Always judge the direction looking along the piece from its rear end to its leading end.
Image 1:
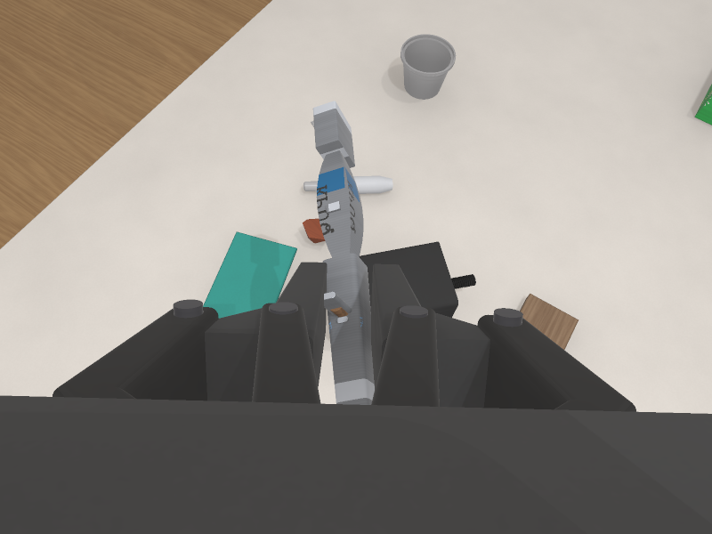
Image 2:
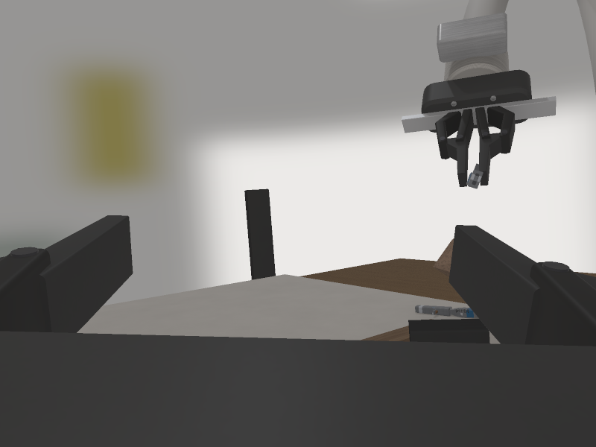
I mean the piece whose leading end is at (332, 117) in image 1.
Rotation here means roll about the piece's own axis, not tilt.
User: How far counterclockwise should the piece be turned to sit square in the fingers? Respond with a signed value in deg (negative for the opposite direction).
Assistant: -22

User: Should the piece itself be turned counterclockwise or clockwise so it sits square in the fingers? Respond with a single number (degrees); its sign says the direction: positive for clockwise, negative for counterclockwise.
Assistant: +22

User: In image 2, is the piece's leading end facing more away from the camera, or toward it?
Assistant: toward
